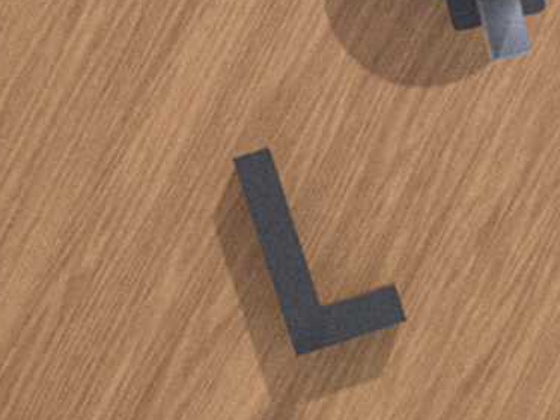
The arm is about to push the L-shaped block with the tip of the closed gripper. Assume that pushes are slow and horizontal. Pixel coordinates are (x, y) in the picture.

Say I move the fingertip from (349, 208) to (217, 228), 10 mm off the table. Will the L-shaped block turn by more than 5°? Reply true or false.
true

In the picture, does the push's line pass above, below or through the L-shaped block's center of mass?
Above it
